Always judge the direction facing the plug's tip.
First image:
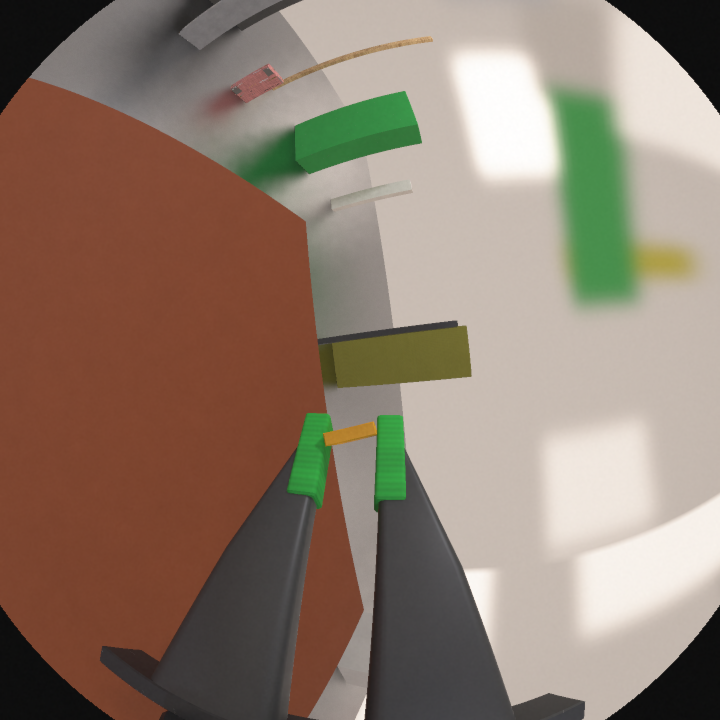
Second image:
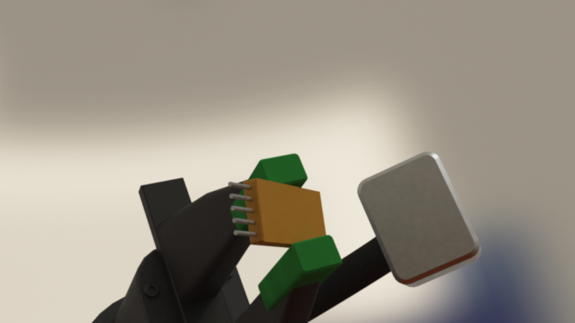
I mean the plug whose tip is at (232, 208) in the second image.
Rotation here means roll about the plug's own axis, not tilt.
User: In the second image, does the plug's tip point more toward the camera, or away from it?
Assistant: Toward
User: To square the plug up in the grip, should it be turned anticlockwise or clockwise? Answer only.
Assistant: Anticlockwise
